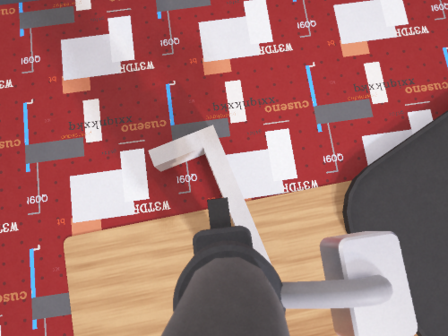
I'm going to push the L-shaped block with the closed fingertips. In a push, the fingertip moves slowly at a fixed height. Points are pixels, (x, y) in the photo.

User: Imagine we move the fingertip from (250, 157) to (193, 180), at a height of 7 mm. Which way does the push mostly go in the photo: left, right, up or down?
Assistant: left

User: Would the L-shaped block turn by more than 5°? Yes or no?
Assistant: Yes
